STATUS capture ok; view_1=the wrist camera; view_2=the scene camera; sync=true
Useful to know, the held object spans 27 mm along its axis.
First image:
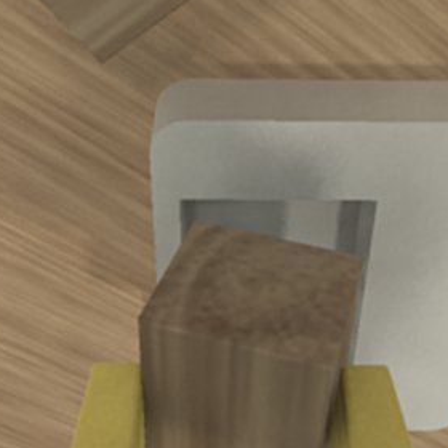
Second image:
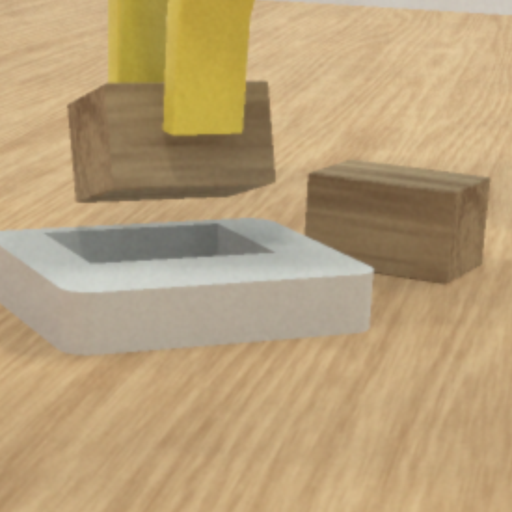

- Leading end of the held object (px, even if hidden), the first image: (271, 329)
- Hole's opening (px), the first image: (273, 301)
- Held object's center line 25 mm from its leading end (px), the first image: (231, 432)
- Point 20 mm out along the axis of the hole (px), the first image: (278, 375)
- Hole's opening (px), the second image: (158, 242)
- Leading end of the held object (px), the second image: (174, 193)
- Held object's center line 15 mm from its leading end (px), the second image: (170, 136)
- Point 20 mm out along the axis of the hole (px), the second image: (160, 168)
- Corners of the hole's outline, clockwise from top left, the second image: (42, 232), (218, 223), (276, 252), (91, 263)
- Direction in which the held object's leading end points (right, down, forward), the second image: [0.08, 0.99, 0.08]
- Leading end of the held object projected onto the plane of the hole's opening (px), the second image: (173, 240)
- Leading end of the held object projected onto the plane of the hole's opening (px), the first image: (268, 283)

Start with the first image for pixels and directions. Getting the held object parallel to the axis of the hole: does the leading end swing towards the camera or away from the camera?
Towards

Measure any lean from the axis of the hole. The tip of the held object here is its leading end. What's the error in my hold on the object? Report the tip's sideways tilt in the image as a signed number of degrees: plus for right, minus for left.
18°

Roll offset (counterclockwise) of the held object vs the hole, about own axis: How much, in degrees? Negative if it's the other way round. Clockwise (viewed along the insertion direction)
-1

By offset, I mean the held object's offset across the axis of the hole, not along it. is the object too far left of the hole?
yes

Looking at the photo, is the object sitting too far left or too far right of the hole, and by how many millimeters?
Too far left, 1 mm

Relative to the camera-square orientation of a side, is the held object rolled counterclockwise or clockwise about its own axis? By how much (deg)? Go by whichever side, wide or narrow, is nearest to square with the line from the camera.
Counterclockwise, 12°

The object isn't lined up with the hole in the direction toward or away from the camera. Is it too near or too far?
Too near
